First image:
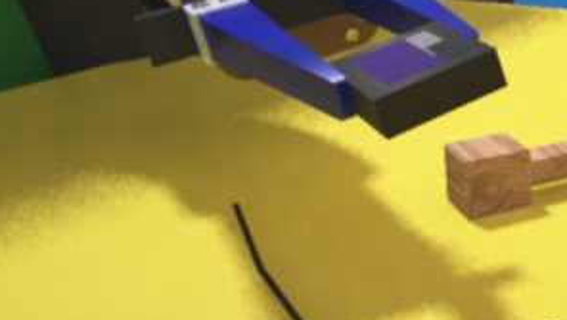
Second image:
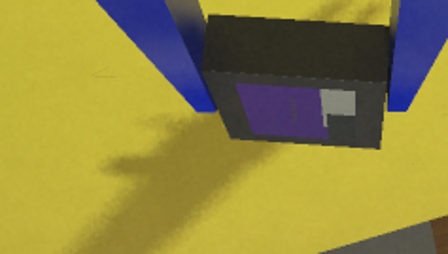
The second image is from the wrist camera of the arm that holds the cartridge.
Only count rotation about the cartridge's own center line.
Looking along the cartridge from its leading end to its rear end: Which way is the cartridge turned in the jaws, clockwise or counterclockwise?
counterclockwise
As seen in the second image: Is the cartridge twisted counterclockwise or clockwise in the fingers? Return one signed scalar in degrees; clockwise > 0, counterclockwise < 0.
+4
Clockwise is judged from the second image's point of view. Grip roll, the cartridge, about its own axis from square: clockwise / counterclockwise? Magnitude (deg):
clockwise, 4°
